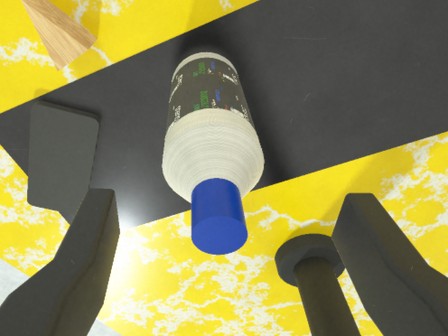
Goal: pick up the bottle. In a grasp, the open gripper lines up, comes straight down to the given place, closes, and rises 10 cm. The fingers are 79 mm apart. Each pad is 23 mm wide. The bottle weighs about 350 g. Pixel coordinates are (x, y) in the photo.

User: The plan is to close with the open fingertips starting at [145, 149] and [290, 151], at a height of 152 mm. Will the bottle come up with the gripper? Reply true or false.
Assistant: false
